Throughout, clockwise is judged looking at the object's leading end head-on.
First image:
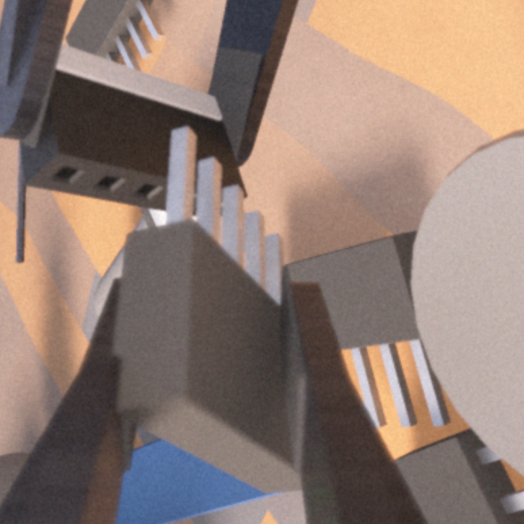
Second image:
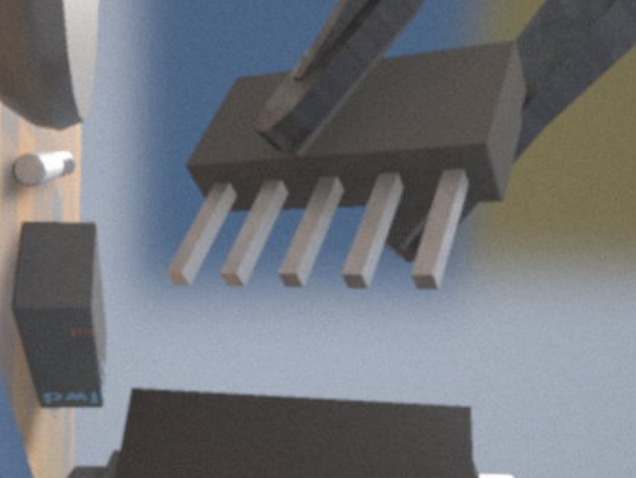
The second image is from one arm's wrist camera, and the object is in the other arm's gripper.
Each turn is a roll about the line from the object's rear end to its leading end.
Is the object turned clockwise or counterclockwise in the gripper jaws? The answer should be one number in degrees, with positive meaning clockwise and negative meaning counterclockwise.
26
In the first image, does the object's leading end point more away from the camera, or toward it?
Away
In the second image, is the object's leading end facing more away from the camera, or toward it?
Toward
